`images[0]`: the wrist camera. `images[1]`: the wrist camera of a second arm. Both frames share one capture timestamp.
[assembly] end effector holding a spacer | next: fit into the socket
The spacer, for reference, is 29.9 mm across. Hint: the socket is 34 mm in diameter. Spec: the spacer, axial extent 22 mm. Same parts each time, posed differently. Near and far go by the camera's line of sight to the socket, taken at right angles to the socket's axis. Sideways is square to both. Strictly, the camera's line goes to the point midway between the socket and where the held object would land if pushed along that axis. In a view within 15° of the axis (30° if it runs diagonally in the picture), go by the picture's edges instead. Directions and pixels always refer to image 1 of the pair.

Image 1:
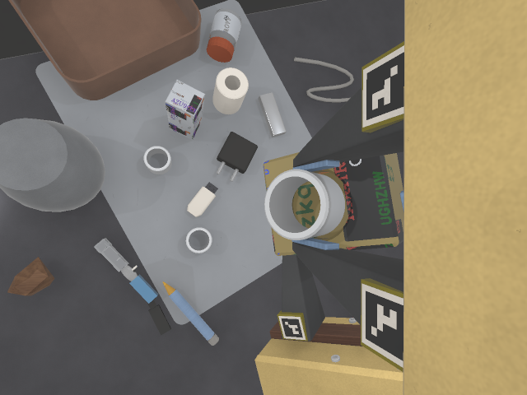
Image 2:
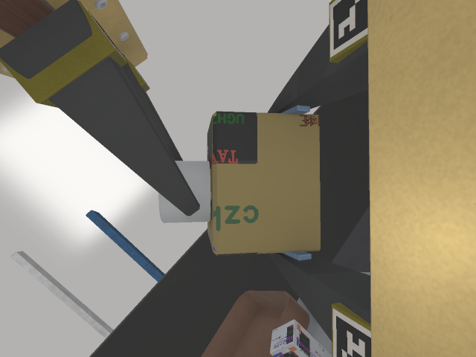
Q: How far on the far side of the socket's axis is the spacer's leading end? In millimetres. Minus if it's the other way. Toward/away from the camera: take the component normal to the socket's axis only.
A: 0.0
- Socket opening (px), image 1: [314, 204]

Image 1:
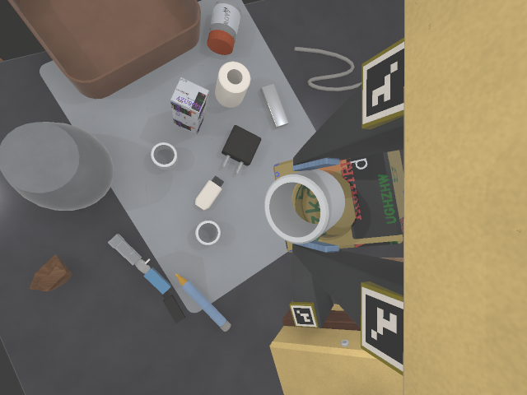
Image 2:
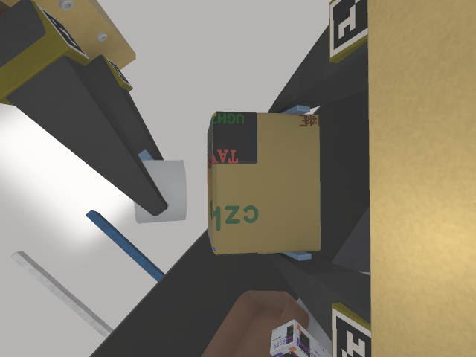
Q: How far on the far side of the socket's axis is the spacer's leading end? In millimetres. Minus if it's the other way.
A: -0.6
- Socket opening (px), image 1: [323, 205]

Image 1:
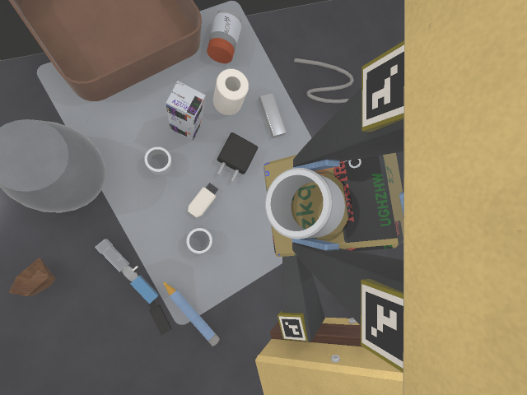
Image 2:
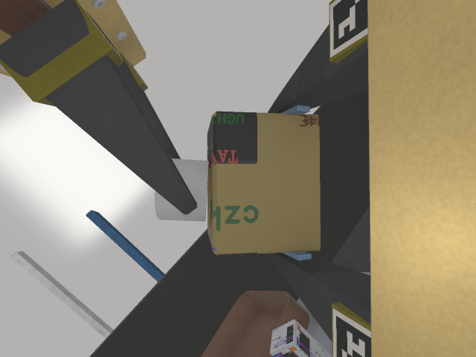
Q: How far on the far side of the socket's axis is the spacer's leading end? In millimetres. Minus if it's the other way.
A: -0.1
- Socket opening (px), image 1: [314, 206]

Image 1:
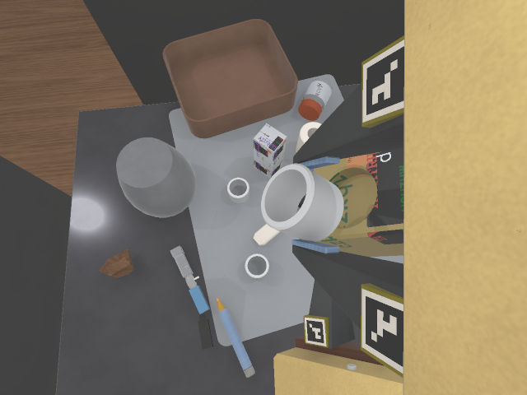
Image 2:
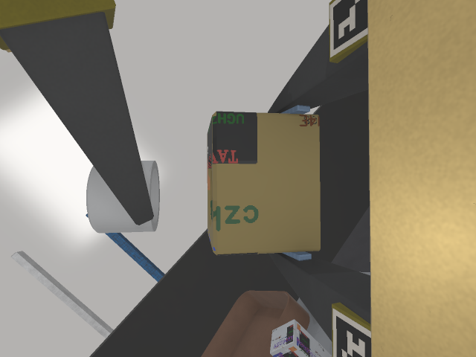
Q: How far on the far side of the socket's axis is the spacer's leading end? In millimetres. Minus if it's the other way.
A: -7.6
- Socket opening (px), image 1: [345, 196]

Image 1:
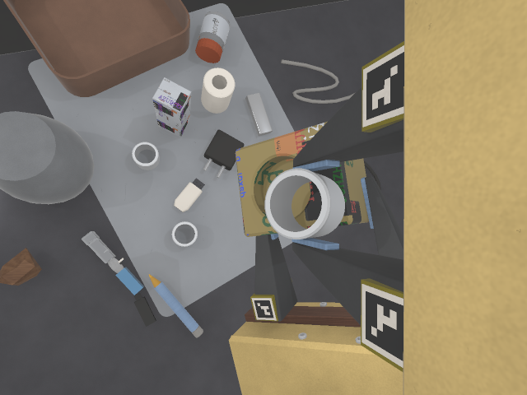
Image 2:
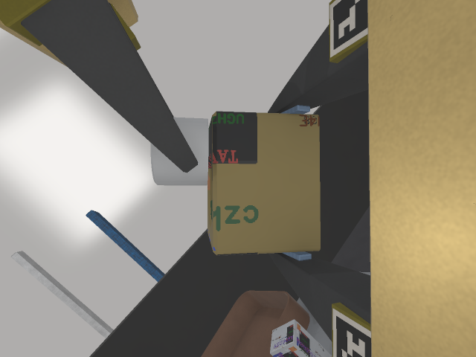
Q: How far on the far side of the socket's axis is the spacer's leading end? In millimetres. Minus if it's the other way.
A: -20.3
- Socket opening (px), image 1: [279, 188]

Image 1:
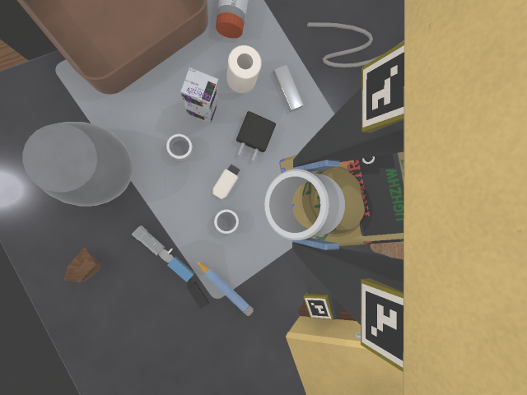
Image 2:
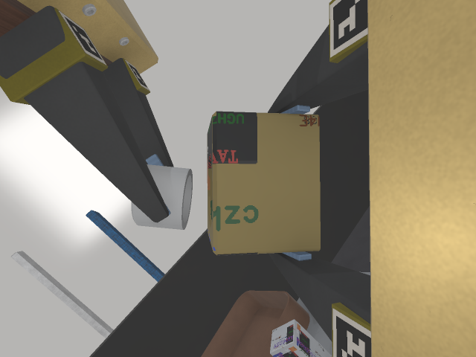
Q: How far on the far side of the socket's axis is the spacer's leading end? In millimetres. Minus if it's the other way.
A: +3.7
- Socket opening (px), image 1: [330, 201]
